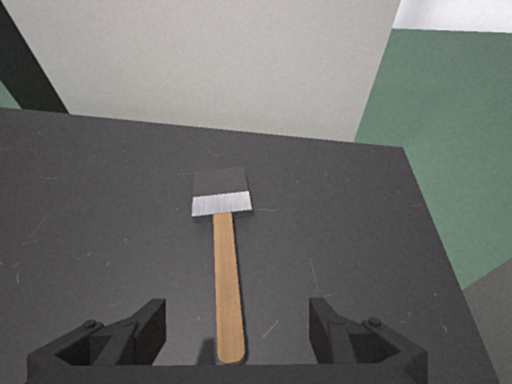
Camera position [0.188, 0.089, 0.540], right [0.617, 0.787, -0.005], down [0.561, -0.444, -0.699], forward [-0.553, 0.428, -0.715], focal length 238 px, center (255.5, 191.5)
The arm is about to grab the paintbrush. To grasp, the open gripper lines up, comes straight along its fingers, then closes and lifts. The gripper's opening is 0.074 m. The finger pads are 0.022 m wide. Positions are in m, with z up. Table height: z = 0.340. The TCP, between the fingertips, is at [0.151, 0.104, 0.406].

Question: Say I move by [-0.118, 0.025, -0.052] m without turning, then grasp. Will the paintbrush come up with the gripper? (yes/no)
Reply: no
